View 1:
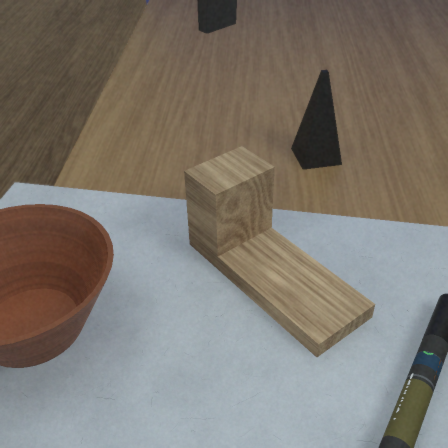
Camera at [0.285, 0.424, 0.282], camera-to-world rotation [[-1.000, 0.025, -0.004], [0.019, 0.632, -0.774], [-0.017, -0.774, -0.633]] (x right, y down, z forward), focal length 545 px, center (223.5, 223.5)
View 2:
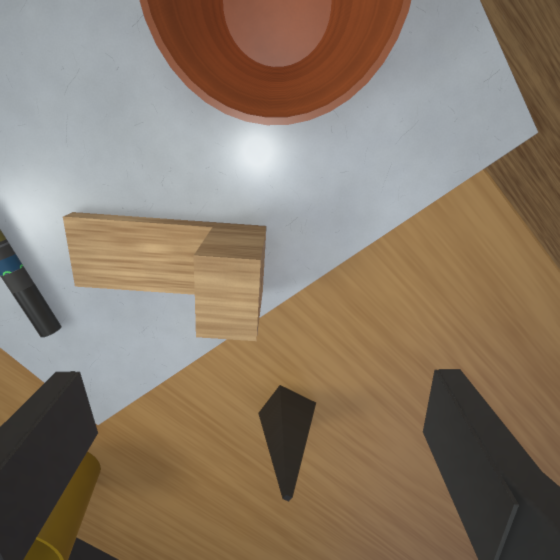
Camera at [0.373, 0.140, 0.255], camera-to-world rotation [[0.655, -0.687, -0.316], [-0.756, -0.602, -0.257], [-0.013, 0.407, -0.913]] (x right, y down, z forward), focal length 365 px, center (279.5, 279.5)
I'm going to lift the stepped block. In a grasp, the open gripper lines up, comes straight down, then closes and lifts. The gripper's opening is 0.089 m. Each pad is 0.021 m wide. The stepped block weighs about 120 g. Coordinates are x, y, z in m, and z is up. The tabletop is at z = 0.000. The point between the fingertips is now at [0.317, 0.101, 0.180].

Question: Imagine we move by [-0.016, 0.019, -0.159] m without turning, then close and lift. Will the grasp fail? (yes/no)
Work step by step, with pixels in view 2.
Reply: Open fingertips: [169, 231] and [303, 229]
Their height above the table: 0.022 m
Way in: clear.
The fingers overlap it by 0.047 m from their tips.
Width at the pads: 0.037 m
Once gripped, the pads press on it head-on.
Weight: about 120 g
Center of mass: [201, 268], 0.033 m horizontally from the middle of where it's gripped
The pads can hold that.
Answer: no
